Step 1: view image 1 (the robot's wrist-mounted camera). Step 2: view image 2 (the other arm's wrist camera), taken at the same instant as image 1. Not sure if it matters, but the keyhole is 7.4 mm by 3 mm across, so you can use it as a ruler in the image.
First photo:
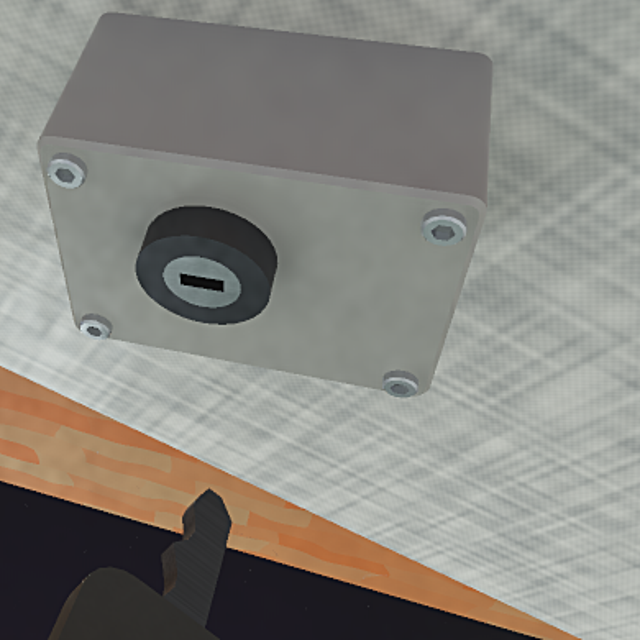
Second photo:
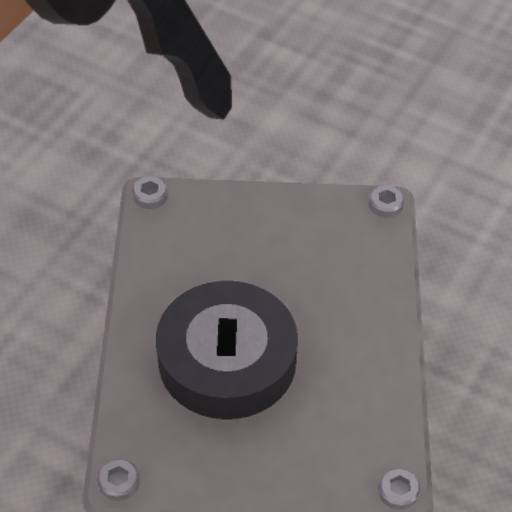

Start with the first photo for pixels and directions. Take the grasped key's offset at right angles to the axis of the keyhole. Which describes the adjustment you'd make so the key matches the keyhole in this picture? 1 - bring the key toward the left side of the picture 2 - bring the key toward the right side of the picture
1
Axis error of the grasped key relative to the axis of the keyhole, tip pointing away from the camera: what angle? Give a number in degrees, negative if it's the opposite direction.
+27
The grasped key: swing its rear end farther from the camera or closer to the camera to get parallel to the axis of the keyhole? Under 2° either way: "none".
farther
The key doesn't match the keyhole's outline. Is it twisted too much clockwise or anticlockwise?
clockwise
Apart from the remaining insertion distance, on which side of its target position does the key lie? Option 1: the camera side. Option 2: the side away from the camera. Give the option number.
1
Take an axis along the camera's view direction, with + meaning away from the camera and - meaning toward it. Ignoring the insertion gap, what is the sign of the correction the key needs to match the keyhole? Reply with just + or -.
+
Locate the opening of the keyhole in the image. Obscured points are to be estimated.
x=201, y=282
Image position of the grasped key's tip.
x=209, y=498
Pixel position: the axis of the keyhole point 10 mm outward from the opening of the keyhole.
x=187, y=331
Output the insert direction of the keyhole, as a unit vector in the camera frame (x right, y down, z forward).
[0.26, -0.74, 0.62]
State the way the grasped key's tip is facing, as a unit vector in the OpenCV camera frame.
[0.24, -0.37, 0.90]
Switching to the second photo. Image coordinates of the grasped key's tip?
x=220, y=112
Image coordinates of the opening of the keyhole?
x=226, y=337
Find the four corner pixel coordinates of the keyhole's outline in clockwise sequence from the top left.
x=218, y=318, x=237, y=318, x=235, y=356, x=216, y=355
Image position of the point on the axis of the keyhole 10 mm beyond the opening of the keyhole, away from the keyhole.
x=226, y=298
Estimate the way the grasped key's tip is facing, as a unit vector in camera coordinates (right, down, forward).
[0.43, 0.45, 0.79]
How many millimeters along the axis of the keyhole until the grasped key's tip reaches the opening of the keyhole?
37.0 mm
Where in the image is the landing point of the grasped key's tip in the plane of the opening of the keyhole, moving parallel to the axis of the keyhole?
x=224, y=289
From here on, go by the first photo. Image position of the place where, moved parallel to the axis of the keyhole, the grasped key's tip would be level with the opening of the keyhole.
x=259, y=289
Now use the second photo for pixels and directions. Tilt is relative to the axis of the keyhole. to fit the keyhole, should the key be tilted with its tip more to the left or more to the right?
left
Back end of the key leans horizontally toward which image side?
Left
